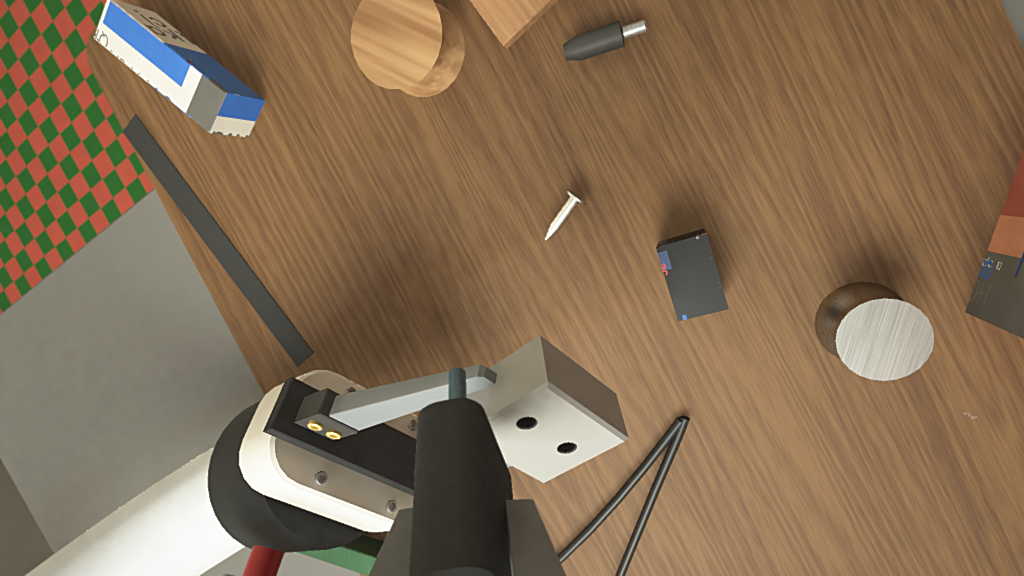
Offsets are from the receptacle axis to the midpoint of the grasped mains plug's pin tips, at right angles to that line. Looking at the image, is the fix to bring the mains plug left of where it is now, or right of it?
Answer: The fix is to bring it right.
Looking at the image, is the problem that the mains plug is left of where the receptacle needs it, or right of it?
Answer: It's left of it.
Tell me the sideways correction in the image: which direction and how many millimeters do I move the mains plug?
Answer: Right, 21 mm
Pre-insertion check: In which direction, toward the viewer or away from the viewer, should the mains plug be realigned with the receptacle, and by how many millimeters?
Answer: Away from the viewer, 24 mm
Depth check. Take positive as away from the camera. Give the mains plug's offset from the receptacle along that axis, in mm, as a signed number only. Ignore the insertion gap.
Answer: -24
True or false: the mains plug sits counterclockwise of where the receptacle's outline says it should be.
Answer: False.
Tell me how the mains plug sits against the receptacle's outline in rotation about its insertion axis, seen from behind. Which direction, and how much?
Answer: Clockwise, 30 degrees
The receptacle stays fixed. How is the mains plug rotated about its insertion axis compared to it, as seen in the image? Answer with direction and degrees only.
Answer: clockwise 30 degrees
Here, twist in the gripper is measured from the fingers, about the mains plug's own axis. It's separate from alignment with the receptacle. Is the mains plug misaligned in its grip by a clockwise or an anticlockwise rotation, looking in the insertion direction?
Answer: Anticlockwise
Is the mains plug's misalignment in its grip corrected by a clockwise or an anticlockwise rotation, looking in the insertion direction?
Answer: Clockwise
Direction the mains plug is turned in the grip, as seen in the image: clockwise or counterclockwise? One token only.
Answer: counterclockwise
